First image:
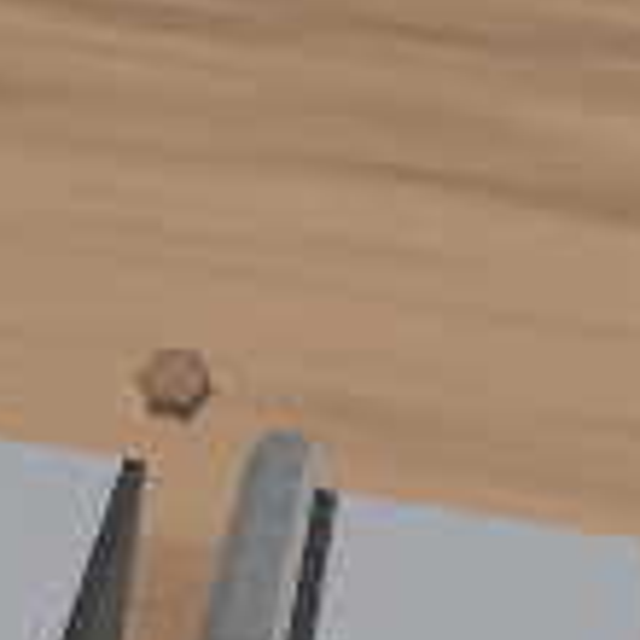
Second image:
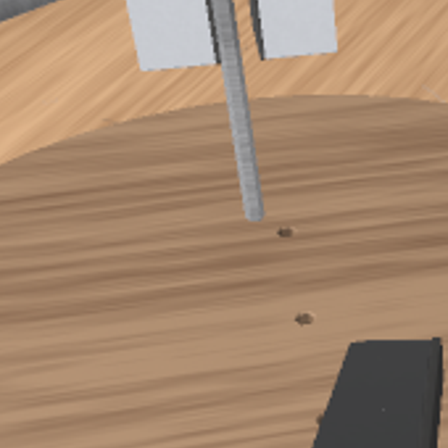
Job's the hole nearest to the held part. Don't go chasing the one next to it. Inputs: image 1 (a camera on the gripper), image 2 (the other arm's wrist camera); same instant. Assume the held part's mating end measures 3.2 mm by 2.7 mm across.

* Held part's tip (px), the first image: (286, 465)
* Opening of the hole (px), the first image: (170, 386)
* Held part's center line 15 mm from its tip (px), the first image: (265, 558)
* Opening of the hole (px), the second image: (305, 318)
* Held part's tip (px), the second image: (255, 217)
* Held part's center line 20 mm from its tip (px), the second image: (238, 110)
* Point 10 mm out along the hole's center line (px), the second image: (300, 275)
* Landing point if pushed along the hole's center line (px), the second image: (273, 334)
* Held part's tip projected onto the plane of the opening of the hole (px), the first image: (314, 338)
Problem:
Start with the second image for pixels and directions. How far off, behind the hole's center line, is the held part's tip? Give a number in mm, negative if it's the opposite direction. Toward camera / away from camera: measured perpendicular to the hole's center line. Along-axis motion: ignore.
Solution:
-3.4
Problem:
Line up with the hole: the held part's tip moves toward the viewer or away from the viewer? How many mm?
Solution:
Away, 3.4 mm
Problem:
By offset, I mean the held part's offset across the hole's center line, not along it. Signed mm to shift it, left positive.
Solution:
-6.1 mm
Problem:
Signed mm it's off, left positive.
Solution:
6.1 mm
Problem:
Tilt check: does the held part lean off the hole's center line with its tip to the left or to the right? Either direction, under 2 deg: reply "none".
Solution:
none
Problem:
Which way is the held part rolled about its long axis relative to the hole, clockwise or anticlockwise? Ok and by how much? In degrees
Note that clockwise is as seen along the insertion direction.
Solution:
0 deg
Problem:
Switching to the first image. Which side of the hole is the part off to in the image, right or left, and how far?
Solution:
Right, 6.6 mm
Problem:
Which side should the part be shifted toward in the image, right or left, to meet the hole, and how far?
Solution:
Left, 6.6 mm
